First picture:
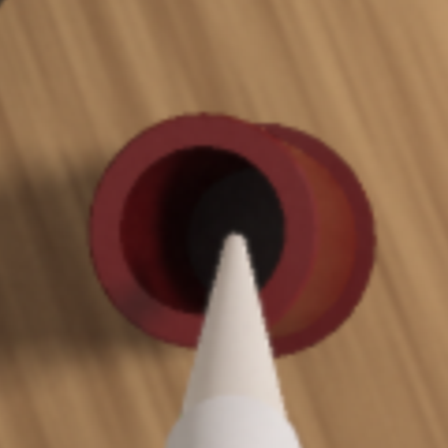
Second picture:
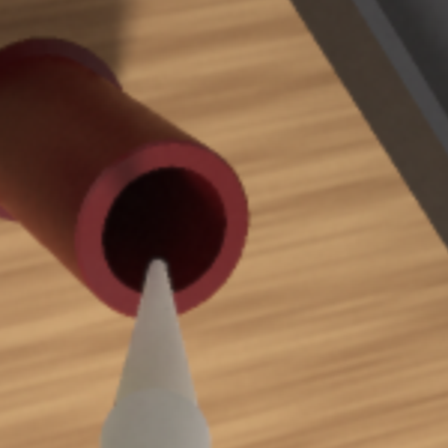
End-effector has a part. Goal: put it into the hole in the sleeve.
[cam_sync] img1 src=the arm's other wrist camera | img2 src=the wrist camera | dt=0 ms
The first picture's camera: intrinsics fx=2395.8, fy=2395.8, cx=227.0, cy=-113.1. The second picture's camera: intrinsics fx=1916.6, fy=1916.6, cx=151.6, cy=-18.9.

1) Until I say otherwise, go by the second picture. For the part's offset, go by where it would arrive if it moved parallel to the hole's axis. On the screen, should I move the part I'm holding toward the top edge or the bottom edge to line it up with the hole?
top
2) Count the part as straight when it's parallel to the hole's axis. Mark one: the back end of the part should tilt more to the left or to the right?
right
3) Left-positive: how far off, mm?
2.1 mm
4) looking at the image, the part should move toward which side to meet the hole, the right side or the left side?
the right side
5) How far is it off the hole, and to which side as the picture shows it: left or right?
2.1 mm to the left
